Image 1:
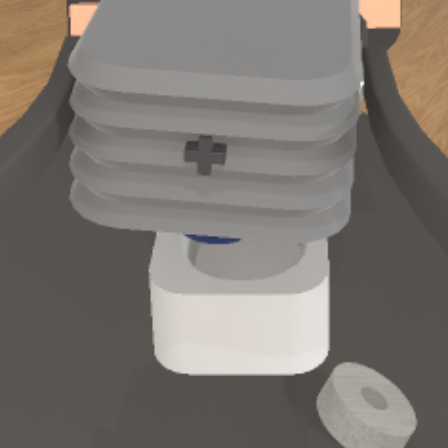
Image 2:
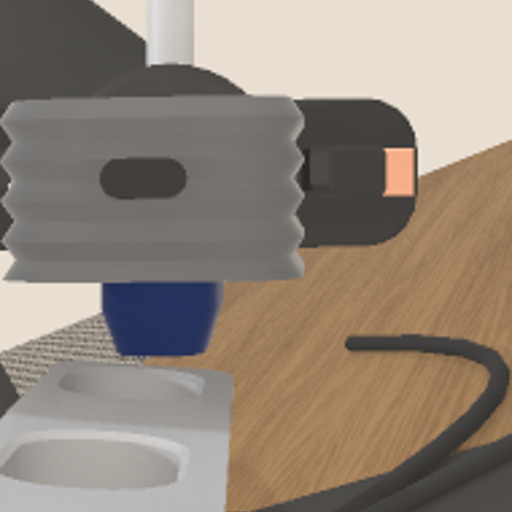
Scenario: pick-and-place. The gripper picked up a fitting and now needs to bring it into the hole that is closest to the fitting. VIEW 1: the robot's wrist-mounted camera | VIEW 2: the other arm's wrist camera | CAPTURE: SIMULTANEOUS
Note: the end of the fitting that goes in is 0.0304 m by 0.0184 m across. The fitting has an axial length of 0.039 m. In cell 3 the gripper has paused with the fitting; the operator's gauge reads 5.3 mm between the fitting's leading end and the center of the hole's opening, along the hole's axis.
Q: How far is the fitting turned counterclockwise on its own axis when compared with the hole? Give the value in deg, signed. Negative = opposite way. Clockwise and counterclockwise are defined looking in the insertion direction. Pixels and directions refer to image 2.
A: -2
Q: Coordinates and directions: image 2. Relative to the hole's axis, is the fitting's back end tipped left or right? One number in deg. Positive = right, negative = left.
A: -4
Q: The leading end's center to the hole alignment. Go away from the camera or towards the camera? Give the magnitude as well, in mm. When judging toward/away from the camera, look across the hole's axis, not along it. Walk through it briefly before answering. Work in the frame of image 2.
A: Image 2: leading end at [163, 348], hole at [132, 382]
Image 1: leading end at [219, 204], hole at [245, 220]
Let g be the gap along the axis, d the offset away from image 2's camera, and s the offset to the right in image 2
s ≈ 4.7 mm
In image 2 it looks 5.7 mm out along the axis: 0.99 g + 0.15 d = 5.7
In image 1 it looks 2.9 mm out along the axis: 0.83 g - 0.56 d = 2.9
Solving: g = 5.3 mm, d = 2.7 mm
Answer: Towards, 2.7 mm
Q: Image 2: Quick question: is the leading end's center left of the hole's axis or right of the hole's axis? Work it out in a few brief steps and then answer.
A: Leading end at [163, 348], hole at [132, 382]
Gap along the axis ≈ 5.3 mm
Pushed straight in, it lands at [161, 381]
Its miss has a component of 29.1 px right
Scale that way ≈ 6.22 px/mm
Offset = 29.1 / 6.22 = 4.7 mm
Answer: Right
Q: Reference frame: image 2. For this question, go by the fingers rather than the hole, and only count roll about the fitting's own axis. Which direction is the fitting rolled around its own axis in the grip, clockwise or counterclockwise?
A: Clockwise
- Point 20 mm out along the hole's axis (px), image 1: [242, 123]
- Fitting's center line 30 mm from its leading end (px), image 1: [224, 53]
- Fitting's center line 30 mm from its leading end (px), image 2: [161, 161]
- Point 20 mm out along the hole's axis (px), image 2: [139, 257]
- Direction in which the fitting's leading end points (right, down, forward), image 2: [0.01, 0.99, 0.10]
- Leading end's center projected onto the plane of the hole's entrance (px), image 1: [220, 230]
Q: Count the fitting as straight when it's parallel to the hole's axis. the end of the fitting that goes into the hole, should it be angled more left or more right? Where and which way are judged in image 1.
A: right
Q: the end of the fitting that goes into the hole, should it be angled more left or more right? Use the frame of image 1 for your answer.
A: right
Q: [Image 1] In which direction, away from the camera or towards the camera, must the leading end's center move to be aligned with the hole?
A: Away
